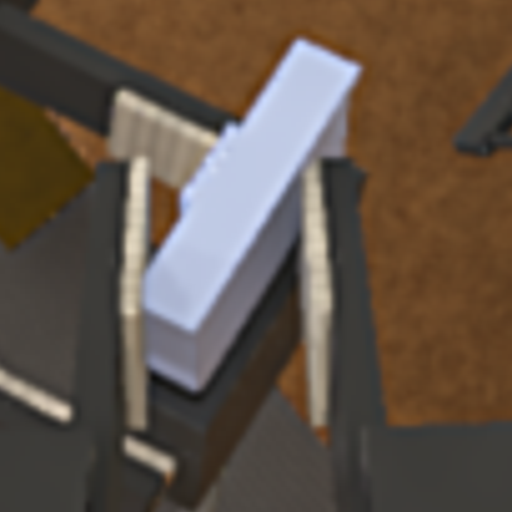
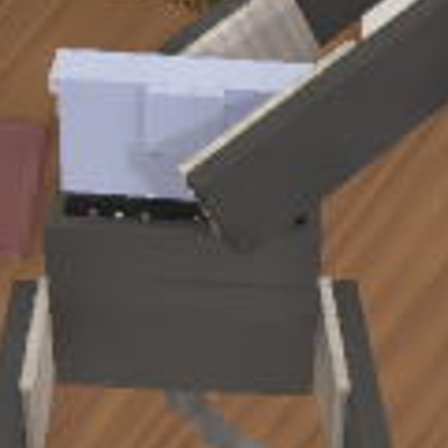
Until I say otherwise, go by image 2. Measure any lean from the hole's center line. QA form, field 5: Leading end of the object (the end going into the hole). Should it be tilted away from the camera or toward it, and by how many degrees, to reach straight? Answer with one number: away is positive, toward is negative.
-4°

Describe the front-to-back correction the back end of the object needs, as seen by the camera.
Leaning away from the camera

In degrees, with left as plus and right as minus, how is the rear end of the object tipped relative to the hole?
-2°

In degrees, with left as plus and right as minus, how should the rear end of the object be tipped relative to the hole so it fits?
+2°

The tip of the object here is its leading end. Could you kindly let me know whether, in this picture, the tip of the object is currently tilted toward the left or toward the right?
The tip is tilted toward the left.

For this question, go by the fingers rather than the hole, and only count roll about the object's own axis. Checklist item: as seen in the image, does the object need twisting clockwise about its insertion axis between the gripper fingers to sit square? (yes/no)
No

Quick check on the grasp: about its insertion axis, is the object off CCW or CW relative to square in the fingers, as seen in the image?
CW

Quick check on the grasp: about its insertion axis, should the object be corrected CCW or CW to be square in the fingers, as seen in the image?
CCW
